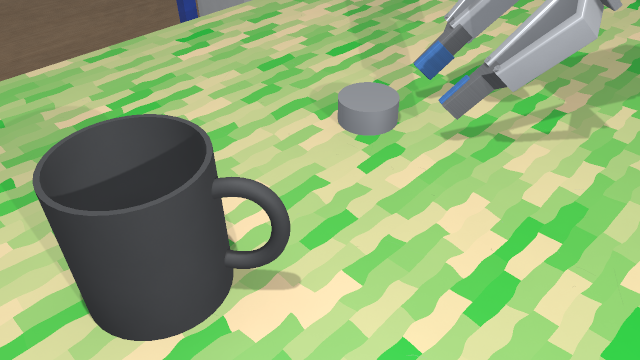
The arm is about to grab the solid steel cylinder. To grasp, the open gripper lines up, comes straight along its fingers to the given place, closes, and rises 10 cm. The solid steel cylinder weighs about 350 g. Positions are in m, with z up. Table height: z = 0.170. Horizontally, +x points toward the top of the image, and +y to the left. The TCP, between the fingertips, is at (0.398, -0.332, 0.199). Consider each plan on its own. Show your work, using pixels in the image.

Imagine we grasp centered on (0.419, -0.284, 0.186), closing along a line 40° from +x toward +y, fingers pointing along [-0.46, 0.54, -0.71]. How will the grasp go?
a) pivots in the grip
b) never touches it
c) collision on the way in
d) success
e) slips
Open fingertips: (348, 80) and (396, 104)
Their height above the table: 0.016 m
Way in: a finger hits the solid steel cylinder at (398, 98).
Answer: c

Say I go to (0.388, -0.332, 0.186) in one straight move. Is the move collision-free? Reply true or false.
Path of the gripper's tip: (433, 89) to (434, 110)
Height above the table: 0.029 m to 0.016 m
Nothing is in the way.
Answer: true
